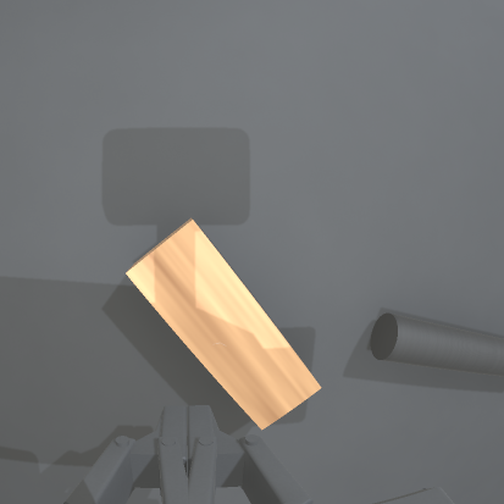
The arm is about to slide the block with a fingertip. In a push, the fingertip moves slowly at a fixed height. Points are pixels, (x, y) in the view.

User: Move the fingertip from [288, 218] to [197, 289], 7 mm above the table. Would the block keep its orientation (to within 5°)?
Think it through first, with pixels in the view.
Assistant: In the view, it goes mostly left.
The center of mass is at [228, 327]. Projected to the push's height, it's at [227, 323].
The push's line passes above the center of mass.
Pushing left, above the center of mass, turns it counterclockwise.
Answer: No
